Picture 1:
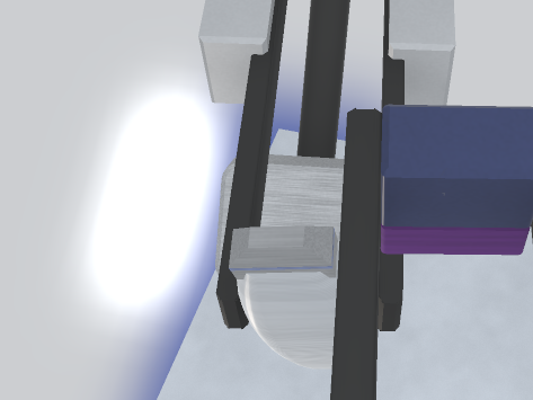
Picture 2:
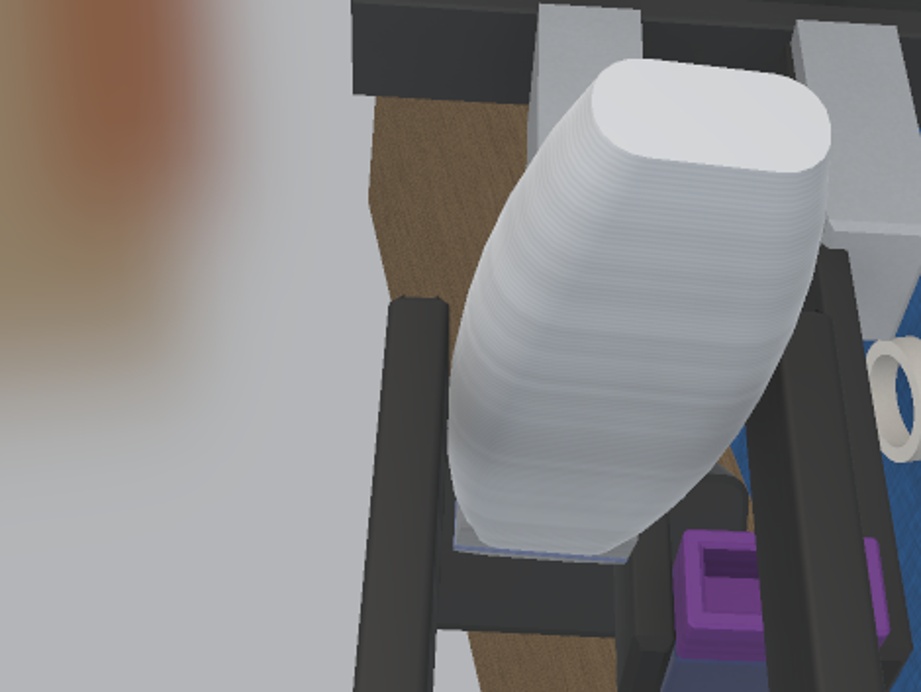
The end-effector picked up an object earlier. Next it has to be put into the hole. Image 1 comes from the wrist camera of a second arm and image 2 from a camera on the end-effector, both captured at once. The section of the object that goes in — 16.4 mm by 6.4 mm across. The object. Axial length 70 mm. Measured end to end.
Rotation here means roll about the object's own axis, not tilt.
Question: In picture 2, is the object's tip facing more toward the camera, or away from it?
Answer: away
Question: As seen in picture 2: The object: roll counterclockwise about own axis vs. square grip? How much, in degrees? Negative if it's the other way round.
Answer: 0
